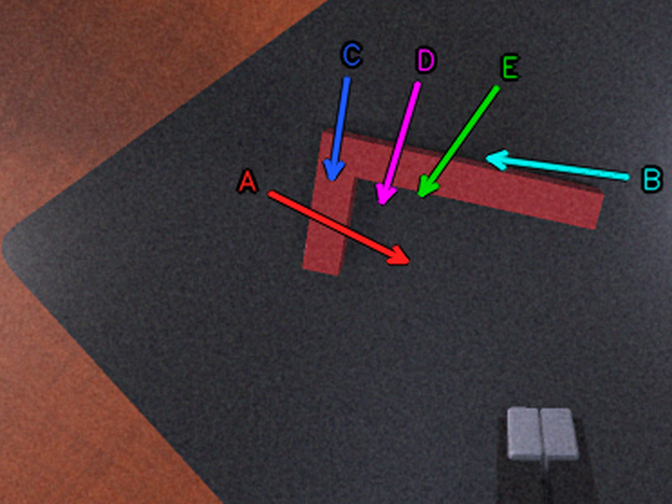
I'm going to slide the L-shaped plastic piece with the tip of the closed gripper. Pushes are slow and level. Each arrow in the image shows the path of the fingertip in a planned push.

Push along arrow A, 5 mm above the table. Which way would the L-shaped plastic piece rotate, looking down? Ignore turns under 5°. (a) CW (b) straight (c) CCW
c

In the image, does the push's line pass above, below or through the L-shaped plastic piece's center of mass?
Below it

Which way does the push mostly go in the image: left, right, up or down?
right

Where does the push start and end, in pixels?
From [271, 193] to [405, 261]
